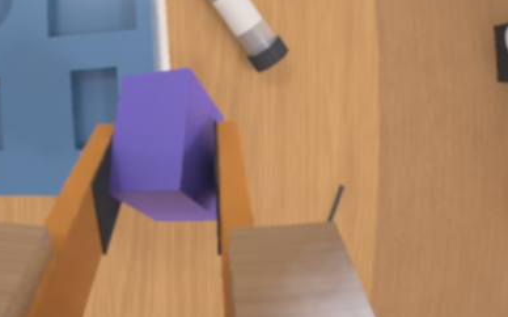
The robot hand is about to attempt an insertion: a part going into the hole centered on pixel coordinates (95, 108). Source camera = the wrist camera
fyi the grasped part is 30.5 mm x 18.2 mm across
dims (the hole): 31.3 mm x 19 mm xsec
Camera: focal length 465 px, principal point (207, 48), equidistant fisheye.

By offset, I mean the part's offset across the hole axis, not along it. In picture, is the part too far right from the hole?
Yes
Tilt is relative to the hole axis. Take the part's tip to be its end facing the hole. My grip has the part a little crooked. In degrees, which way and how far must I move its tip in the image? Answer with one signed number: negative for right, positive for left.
18°
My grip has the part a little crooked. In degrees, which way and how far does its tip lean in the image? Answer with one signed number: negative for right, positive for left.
-18°
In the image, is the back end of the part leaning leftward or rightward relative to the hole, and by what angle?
Leftward, 18°
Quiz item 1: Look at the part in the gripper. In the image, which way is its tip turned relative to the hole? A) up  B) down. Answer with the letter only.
B
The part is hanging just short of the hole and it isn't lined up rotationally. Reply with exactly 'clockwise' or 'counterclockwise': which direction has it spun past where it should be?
clockwise
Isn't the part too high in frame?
No
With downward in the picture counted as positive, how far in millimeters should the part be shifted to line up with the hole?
-16.1 mm
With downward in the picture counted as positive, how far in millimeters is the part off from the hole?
+16.1 mm
